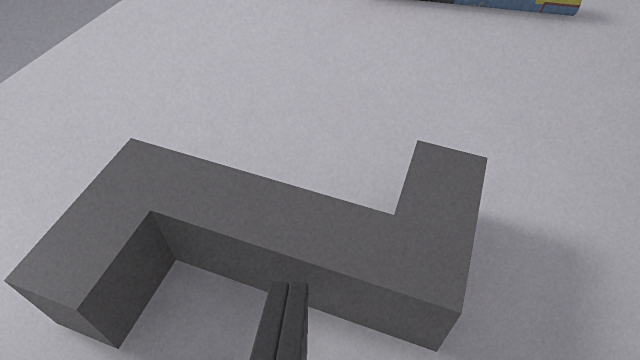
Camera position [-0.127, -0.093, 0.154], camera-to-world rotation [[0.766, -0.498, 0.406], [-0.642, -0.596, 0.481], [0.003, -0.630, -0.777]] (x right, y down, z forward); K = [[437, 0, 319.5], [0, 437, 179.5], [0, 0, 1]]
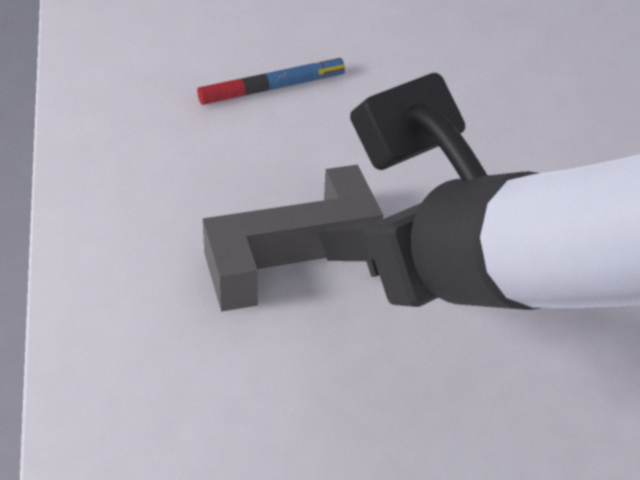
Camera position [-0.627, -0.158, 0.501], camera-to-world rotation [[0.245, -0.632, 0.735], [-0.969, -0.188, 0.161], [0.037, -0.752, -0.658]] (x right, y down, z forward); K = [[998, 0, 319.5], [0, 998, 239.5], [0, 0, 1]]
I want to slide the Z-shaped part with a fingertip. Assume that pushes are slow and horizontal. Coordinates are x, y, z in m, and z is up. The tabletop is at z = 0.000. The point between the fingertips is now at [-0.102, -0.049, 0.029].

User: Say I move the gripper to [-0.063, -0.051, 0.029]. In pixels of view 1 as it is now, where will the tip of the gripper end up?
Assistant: [386, 246]

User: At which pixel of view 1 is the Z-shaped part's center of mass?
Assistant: [275, 239]

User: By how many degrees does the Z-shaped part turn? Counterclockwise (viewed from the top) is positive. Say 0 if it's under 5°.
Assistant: 14

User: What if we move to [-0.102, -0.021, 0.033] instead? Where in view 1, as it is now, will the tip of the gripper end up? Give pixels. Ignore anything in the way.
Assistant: [234, 246]

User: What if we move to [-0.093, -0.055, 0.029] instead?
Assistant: [324, 311]

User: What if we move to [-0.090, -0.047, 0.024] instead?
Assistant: [315, 295]

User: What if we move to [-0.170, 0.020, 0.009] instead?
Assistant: [9, 314]

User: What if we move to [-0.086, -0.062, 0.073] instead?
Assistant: [370, 236]

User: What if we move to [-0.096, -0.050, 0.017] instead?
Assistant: [307, 323]
